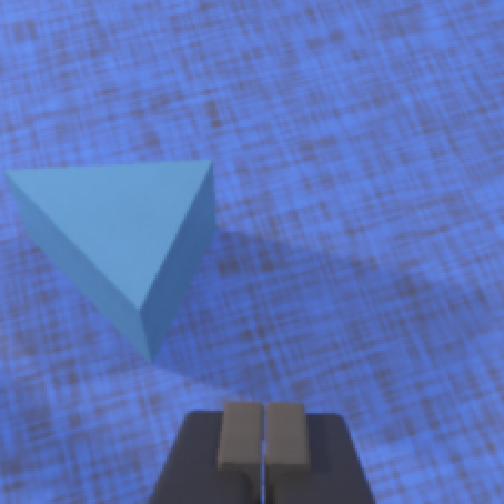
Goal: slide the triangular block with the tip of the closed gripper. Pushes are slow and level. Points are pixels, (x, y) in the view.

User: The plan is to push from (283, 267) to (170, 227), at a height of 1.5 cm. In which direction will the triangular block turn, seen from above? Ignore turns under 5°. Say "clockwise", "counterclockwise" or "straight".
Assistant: counterclockwise
